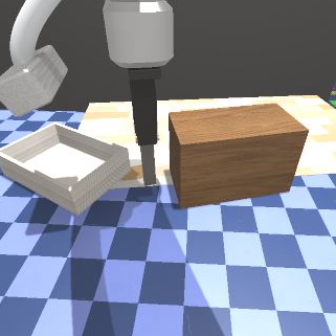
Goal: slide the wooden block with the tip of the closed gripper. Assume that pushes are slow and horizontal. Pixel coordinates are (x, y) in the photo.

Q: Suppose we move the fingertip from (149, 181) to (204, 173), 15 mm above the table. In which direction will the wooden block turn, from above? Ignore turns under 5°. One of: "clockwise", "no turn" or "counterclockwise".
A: no turn
